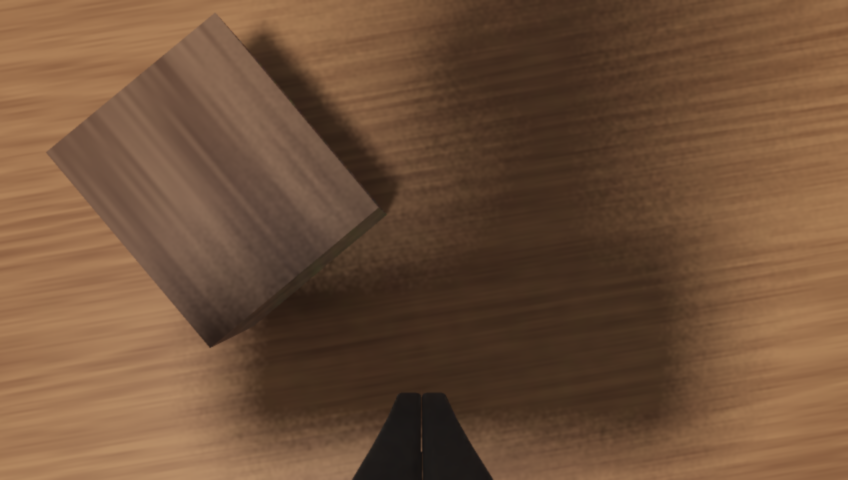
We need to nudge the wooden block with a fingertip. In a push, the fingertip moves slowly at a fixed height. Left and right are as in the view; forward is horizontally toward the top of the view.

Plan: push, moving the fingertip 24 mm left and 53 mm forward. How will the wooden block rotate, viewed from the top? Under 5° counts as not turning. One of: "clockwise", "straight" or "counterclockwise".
counterclockwise
